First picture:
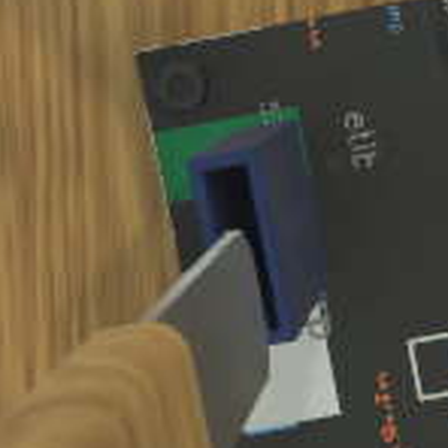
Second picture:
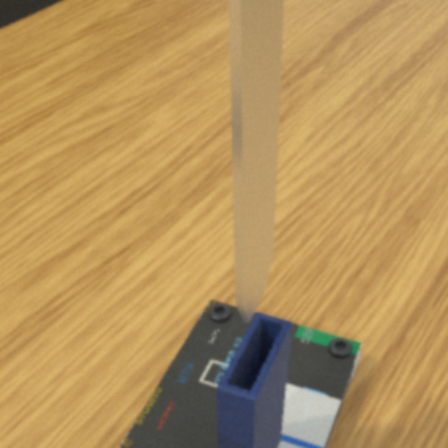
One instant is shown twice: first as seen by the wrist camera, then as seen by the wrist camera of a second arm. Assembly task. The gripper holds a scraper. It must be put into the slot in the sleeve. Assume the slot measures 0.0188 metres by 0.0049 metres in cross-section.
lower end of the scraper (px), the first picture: [256, 293]
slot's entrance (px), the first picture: [241, 251]
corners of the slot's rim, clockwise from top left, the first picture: [202, 172], [245, 163], [280, 330], [237, 338]
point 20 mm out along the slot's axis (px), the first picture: [216, 279]
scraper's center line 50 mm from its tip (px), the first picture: [192, 384]
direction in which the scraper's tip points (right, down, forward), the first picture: [0.00, -0.15, 0.99]
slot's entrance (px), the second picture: [256, 352]
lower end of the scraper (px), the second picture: [254, 307]
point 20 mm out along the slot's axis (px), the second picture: [259, 276]
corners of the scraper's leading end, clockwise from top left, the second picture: [261, 292], [264, 293], [248, 323], [244, 322]
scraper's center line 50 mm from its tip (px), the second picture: [258, 38]
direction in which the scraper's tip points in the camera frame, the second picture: [-0.01, 0.65, 0.76]
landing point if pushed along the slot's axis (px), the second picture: [253, 336]
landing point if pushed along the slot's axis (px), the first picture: [265, 281]
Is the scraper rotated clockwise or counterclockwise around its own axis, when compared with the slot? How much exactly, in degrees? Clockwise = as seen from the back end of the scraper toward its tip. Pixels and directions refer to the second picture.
clockwise, 1 deg
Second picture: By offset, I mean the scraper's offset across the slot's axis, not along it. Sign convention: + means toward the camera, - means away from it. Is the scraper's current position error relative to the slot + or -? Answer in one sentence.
The error is -.
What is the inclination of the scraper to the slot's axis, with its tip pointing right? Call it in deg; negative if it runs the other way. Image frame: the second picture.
1
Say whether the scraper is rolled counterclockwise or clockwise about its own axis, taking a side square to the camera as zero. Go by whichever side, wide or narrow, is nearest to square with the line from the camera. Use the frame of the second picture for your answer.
clockwise
